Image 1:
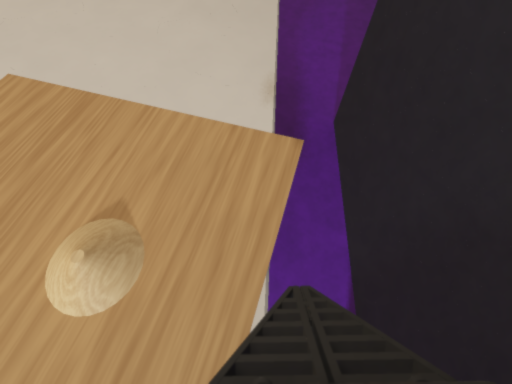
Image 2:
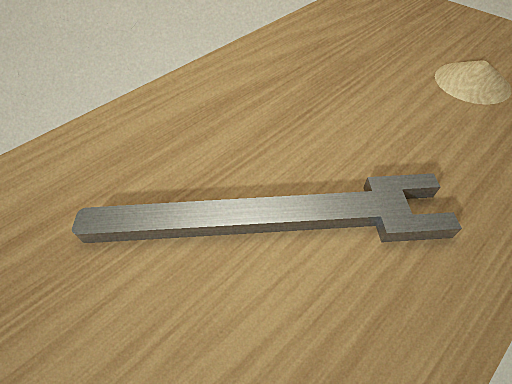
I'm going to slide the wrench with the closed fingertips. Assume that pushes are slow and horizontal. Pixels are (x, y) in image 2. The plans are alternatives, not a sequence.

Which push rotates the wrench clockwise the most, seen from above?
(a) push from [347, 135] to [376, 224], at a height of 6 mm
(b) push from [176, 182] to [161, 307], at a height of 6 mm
(a)

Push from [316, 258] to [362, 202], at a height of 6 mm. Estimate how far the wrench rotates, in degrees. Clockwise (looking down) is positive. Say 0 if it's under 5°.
-8

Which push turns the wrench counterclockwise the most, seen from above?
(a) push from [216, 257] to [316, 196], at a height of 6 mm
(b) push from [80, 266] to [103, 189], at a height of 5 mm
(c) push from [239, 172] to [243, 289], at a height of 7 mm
(c)
